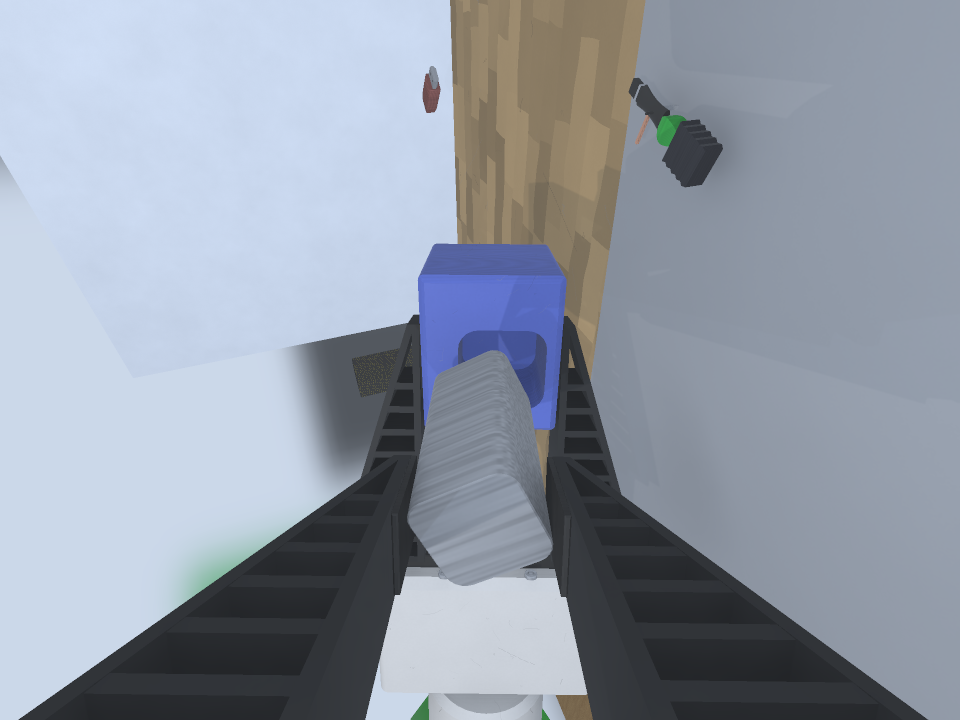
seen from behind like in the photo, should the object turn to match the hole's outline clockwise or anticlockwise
clockwise

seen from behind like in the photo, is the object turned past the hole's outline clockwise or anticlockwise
anticlockwise

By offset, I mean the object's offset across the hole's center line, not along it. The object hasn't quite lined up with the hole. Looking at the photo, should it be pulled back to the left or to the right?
It should be pulled back to the right.

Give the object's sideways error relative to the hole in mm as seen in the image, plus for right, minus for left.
-7 mm

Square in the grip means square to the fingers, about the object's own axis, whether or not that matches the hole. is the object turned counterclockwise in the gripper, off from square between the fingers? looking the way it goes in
yes

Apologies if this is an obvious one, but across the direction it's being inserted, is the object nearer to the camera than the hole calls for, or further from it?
further

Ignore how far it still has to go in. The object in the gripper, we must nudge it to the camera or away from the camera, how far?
To the camera, 2 mm.

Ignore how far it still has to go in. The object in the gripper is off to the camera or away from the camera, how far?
Away from the camera, 2 mm.
